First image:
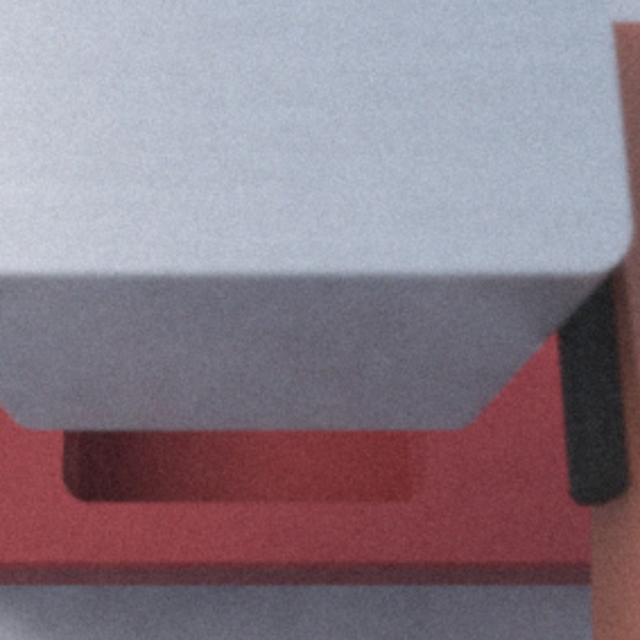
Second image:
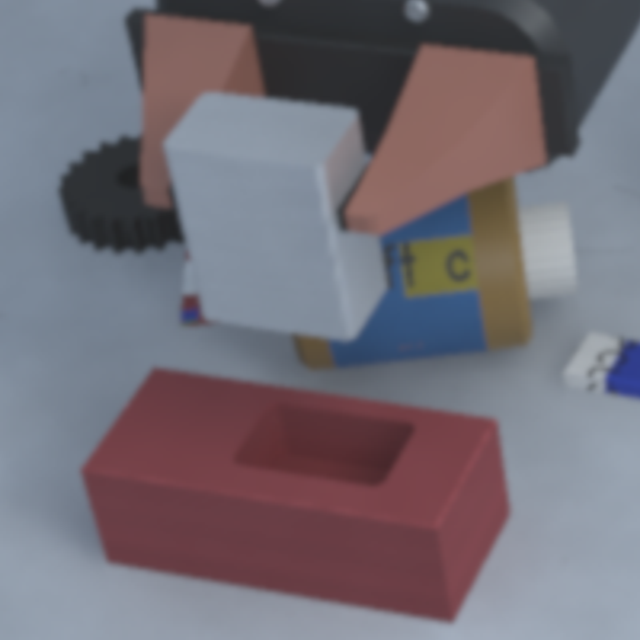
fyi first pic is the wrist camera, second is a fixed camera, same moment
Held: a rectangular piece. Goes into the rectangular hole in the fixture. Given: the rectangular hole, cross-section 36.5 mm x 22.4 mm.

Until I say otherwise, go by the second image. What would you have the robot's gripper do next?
It's lined up and straight, so push it straight in.
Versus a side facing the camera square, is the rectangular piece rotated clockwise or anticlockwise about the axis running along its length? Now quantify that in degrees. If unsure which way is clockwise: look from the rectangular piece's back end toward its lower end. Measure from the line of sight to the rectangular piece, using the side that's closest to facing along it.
Clockwise, 30°
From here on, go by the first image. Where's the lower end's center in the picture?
[244, 290]
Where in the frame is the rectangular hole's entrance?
[245, 389]
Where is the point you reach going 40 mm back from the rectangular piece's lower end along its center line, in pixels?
[244, 82]
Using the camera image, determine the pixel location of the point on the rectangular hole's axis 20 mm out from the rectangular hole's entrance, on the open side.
[245, 346]
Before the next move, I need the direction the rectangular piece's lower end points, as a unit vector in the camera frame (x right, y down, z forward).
[0.00, 0.35, 0.94]
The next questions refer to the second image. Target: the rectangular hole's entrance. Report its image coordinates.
[324, 443]
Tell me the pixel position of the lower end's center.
[295, 300]
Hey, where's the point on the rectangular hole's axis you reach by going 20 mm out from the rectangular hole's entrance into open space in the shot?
[309, 372]
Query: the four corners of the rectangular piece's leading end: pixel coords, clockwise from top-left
[240, 261], [390, 282], [352, 341], [200, 319]
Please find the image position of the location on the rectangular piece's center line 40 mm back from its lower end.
[263, 141]
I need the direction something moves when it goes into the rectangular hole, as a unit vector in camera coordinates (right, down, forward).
[0.07, 0.73, 0.68]
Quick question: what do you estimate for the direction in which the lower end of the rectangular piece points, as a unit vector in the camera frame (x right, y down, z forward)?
[0.07, 0.73, 0.68]
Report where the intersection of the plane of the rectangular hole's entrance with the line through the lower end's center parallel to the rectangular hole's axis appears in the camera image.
[324, 443]
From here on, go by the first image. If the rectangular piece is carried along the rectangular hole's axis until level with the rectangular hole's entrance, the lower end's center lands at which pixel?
[244, 388]
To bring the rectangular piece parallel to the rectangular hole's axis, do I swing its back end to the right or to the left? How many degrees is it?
0°
